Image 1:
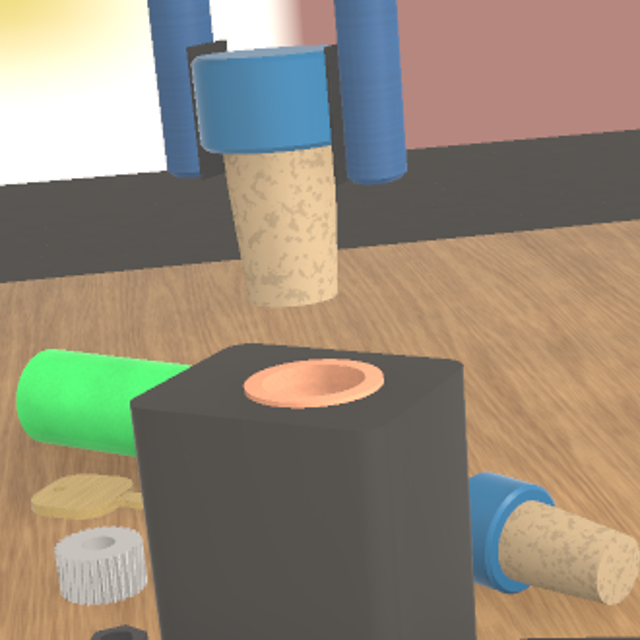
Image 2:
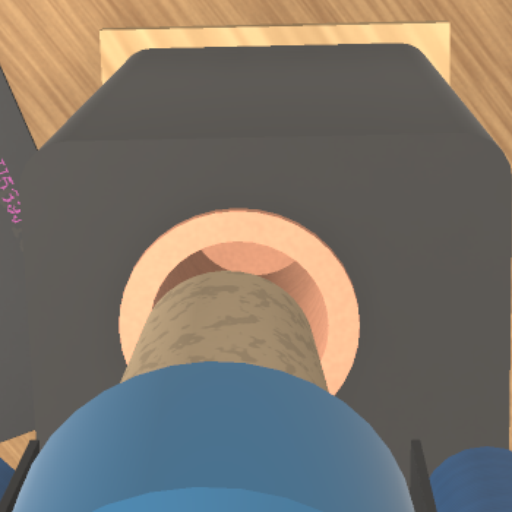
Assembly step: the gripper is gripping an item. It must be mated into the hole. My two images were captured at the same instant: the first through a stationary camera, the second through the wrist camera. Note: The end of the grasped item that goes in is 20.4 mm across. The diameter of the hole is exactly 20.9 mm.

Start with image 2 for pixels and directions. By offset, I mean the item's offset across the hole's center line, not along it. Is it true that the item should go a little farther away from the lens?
Yes
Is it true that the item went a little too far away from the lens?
No
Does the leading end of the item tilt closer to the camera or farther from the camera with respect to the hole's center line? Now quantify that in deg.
Closer, 1 degree
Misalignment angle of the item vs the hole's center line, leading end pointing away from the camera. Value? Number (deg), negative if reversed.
-1
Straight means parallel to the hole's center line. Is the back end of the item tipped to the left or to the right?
right
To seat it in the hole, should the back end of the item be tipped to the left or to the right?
left
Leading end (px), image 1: (293, 296)
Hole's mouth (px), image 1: (313, 380)
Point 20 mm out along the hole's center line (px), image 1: (305, 283)
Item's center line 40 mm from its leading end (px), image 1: (271, 85)
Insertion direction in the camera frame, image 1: [0.05, 0.93, 0.36]
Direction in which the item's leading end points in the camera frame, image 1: [0.07, 0.94, 0.32]
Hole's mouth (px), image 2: (239, 327)
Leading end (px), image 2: (227, 353)
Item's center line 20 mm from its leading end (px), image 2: (220, 466)
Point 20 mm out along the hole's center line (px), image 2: (229, 409)
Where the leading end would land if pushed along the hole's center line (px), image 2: (237, 284)
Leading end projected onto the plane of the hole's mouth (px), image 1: (301, 388)
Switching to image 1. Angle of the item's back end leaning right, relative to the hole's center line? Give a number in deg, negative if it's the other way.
-1
